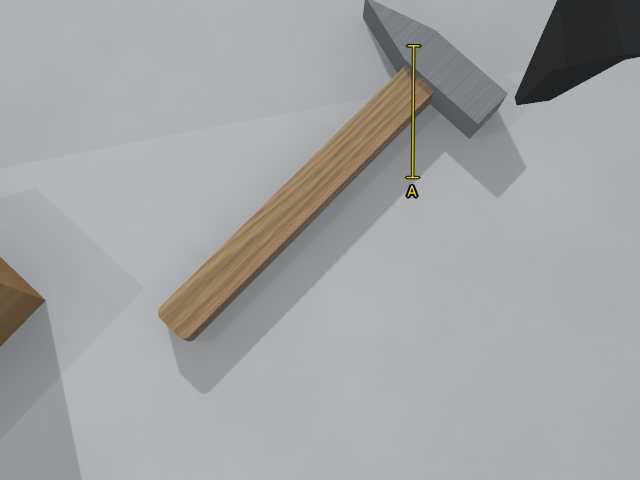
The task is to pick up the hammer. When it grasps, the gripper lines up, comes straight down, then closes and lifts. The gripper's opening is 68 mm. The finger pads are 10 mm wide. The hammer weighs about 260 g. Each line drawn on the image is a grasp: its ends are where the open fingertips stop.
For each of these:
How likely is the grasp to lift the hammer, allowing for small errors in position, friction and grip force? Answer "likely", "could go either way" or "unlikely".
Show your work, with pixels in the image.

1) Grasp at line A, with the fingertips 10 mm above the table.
Open fingertips: [412, 177] and [413, 45]
Way in: a finger hits the hammer at [424, 36].
Answer: unlikely
